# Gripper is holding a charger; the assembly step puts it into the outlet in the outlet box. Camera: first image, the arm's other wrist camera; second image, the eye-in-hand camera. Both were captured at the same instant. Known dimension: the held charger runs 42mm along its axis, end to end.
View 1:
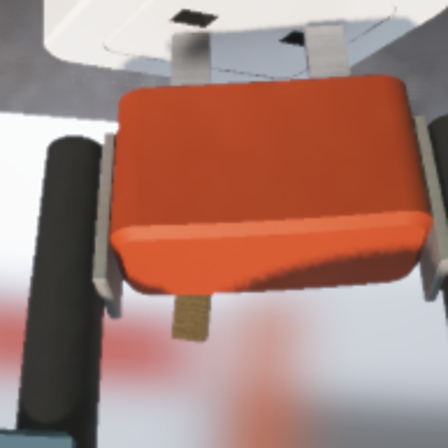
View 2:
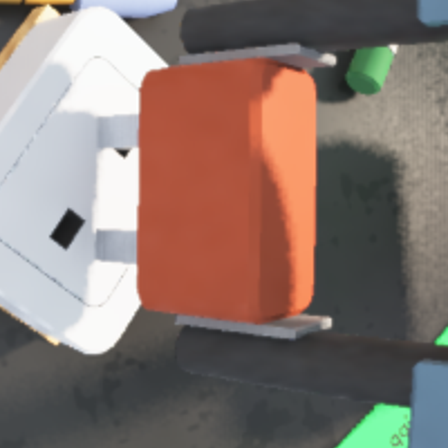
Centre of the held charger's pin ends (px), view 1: (257, 35)
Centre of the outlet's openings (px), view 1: (250, 29)
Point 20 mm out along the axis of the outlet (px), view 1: (264, 142)
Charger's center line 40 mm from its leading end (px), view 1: (271, 252)
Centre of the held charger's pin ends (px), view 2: (101, 188)
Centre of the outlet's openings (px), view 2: (97, 183)
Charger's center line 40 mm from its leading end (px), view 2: (279, 191)
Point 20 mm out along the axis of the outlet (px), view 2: (154, 189)
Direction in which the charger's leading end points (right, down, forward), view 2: [-0.75, 0.00, 0.66]
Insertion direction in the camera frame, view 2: [-0.53, -0.05, 0.85]
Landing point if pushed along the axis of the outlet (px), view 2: (98, 188)
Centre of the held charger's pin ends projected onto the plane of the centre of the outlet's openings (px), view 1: (256, 28)
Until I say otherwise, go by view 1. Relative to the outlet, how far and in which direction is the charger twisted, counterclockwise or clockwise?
It's twisted 34° counterclockwise.
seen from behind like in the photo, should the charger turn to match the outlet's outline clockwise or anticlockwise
clockwise
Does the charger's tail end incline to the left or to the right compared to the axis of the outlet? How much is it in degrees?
Left, 2°
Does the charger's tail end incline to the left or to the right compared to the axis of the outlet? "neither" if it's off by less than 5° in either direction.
neither
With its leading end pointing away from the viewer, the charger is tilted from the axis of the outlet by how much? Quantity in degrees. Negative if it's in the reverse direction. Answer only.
17
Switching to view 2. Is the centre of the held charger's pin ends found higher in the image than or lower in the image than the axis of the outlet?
Lower
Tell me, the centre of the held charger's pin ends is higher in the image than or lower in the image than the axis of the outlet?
Lower
